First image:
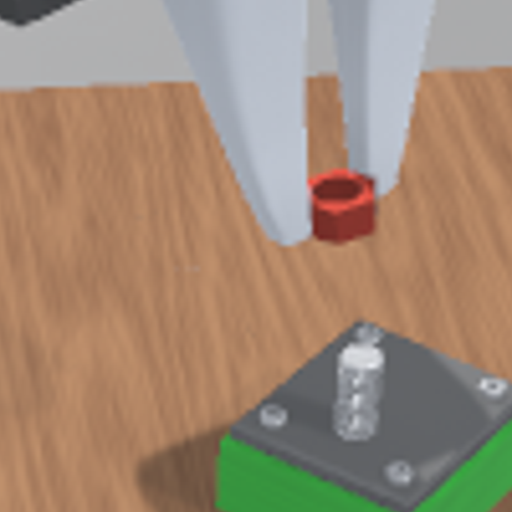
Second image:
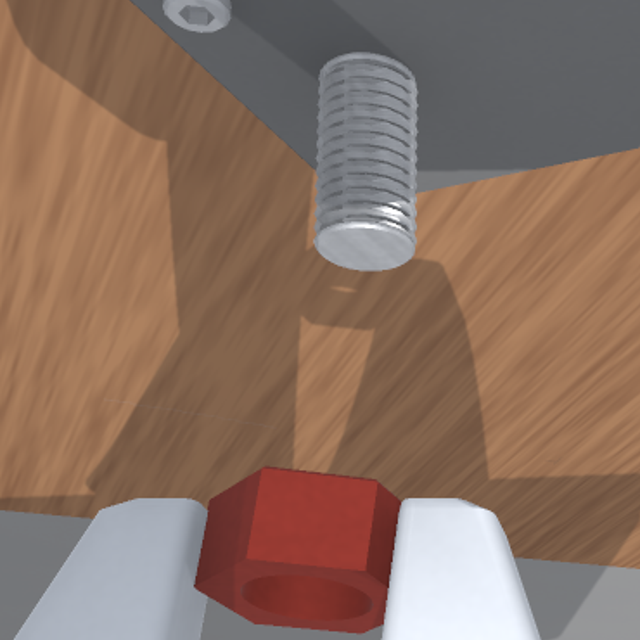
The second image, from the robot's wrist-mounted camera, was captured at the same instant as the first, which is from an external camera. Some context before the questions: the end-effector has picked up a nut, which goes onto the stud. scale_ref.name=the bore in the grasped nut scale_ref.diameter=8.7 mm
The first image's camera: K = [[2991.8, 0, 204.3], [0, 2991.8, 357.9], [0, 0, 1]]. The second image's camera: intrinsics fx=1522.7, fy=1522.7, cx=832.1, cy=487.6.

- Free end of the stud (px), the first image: x=362, y=356
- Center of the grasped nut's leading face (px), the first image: x=340, y=223
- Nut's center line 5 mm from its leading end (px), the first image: x=338, y=199
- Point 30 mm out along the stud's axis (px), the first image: x=374, y=213
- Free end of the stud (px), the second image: x=365, y=249
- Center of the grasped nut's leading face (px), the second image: x=321, y=508
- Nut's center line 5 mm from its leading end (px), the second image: x=311, y=574
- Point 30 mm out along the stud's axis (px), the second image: x=358, y=610
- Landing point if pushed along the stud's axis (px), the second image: x=329, y=203
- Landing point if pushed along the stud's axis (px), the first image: x=330, y=338

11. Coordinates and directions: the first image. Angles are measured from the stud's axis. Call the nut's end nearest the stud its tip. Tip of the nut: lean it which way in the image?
Left

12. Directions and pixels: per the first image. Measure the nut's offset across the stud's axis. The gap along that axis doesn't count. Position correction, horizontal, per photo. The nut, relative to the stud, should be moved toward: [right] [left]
Right

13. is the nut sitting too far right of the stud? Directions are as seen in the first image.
no

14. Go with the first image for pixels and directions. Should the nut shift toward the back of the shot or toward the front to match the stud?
Toward the front

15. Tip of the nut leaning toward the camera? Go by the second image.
No

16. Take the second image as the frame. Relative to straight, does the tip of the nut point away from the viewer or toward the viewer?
away
